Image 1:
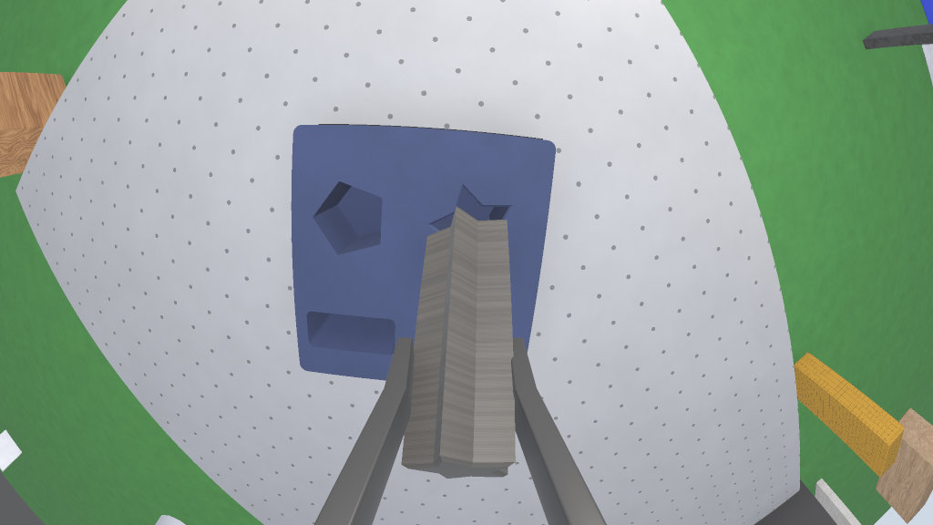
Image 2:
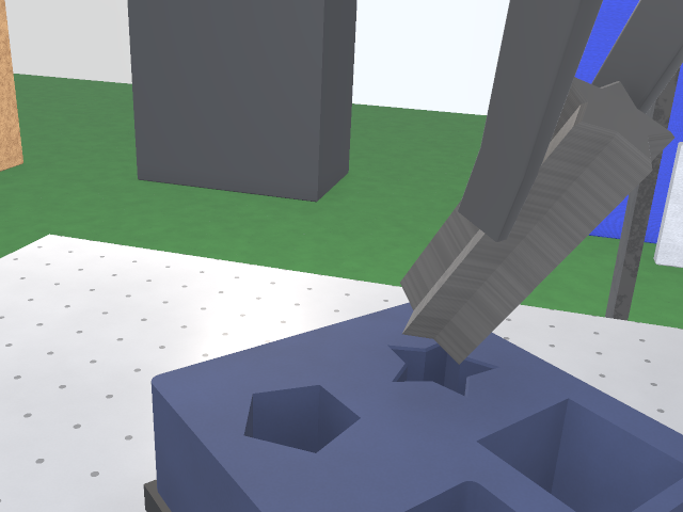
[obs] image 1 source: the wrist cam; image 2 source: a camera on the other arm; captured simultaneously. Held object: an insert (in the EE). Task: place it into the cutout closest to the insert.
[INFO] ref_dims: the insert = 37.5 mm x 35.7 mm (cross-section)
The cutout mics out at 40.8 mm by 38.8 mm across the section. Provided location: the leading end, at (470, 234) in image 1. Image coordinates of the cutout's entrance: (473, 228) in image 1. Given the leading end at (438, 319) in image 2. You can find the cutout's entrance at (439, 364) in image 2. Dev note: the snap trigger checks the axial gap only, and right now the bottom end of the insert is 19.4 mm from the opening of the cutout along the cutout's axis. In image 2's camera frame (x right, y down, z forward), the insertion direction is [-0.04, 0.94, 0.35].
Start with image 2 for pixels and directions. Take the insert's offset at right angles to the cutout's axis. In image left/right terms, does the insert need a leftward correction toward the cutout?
No
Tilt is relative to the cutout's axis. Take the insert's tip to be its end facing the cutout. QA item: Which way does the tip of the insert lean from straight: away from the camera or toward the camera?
The tip leans 25.0° away from the camera.
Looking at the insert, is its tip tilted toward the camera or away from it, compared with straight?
away
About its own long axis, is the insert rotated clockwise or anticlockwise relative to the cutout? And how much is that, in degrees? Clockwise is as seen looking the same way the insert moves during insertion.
4.9° anticlockwise
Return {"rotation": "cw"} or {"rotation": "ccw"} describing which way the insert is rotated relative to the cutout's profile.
{"rotation": "ccw"}
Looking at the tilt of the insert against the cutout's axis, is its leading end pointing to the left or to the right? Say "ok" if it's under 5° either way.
left
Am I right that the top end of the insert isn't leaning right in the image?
No
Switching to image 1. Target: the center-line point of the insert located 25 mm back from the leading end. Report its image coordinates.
(468, 278)
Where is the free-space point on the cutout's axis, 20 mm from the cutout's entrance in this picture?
(474, 237)
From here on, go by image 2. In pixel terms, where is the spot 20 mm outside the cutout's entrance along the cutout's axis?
(444, 317)
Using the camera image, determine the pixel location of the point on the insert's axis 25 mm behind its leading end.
(471, 280)
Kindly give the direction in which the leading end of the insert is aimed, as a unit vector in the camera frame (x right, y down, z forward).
[-0.36, 0.60, 0.71]
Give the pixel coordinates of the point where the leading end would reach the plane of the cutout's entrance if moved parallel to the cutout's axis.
(433, 365)
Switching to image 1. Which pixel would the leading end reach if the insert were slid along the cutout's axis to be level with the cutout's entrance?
(469, 226)
